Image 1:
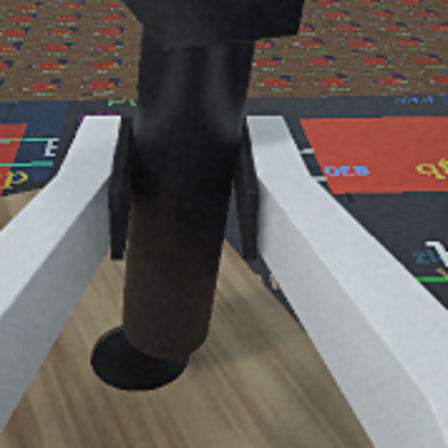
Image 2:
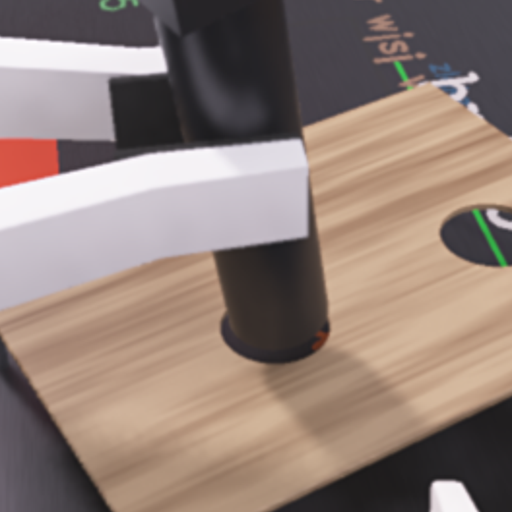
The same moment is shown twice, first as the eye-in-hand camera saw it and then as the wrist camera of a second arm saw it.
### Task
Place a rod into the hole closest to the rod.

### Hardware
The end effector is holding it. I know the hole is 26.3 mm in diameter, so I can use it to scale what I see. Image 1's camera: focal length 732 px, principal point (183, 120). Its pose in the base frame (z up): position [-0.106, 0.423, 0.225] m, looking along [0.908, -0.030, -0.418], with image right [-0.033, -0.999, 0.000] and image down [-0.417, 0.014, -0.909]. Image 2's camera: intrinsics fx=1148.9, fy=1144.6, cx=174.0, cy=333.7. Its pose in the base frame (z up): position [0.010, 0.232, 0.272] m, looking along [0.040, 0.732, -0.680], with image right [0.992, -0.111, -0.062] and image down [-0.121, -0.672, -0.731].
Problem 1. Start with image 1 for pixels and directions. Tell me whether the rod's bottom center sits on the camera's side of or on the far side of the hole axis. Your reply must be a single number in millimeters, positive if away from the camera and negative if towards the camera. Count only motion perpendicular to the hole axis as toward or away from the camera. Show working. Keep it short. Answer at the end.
Image 1: bottom at (165, 322), hole at (139, 354)
Image 2: bottom at (278, 311), hole at (275, 325)
Let g be the gap along the axis, d the offset away from image 1's camera, and s the offset to the right in image 1
s ≈ 6.9 mm
In image 1 it looks 7.5 mm out along the axis: 0.74 g + 0.67 d - 0.02 s = 7.5
In image 2 it looks 0.8 mm across the axis (right is positive): 0.98 d + 0.19 s = 0.8
Solving: g = 10.8 mm, d = -0.5 mm
Answer: -0.5
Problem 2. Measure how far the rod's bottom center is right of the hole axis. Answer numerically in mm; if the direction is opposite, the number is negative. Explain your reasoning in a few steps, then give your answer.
Bottom at (165, 322), hole at (139, 354)
Gap along the axis ≈ 10.7 mm
Pushed straight in, it lands at (166, 355)
Its miss has a component of 26.1 px right
Scale that way ≈ 3.77 px/mm
Offset = 26.1 / 3.77 = 6.9 mm
Answer: 6.9
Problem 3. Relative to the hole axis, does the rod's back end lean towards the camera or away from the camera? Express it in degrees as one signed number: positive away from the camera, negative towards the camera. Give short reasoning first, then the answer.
Bottom at (165, 322)
50 mm back along its center line: (183, 168)
If it were straight, that would be at (163, 151)
The difference has a component of 15.3 px towards the camera
At about 2.06 px/mm, that's 15.3 / 2.06 = 7.4 mm
Its back end leans asin(7.4 / 50) = 9° that way, so its bottom points away from the camera
Answer: -9
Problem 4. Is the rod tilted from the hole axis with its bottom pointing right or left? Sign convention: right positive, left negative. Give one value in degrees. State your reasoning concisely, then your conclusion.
Bottom at (165, 322)
50 mm back along its center line: (183, 168)
If it were straight, that would be at (163, 151)
The difference has a component of 18.5 px right
At about 4.41 px/mm, that's 18.5 / 4.41 = 4.2 mm
Its back end leans asin(4.2 / 50) = 5° that way, so its bottom points left
Answer: -5
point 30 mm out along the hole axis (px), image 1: (136, 261)
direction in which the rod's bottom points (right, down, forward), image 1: [-0.09, 0.84, 0.54]
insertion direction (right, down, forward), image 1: [0.00, 0.91, 0.42]
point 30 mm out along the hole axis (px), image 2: (274, 225)
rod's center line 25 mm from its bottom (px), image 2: (263, 233)
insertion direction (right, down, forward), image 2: [0.06, 0.73, 0.68]
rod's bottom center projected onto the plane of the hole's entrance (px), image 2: (278, 345)
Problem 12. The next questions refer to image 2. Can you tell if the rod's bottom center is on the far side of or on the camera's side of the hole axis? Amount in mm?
6.9 mm to the camera's side
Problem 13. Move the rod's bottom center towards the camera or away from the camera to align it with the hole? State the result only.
away
